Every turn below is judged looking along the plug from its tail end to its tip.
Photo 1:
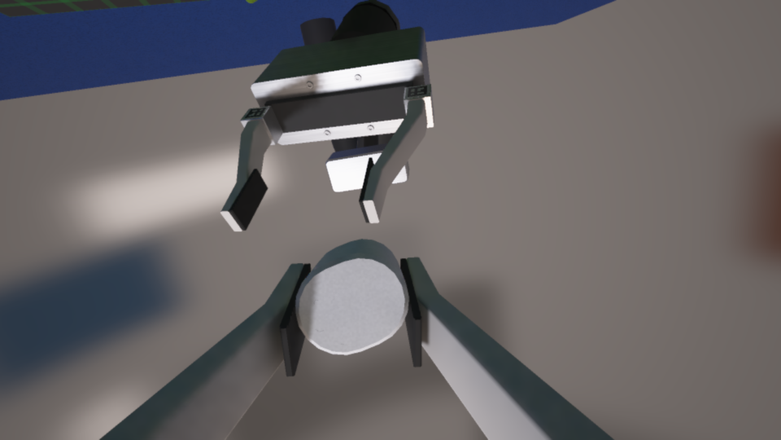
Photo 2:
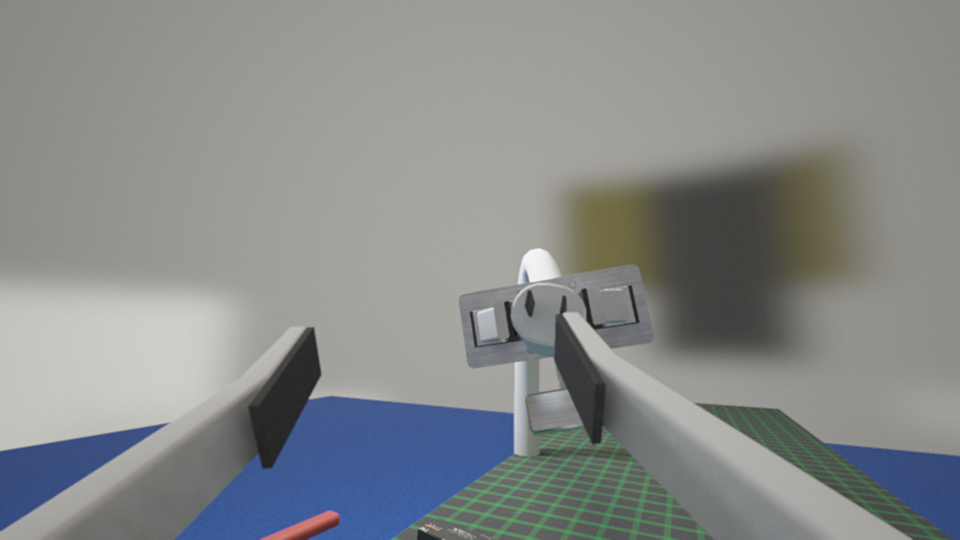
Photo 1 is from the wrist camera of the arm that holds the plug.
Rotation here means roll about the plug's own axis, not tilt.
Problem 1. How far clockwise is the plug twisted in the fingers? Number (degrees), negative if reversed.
-19
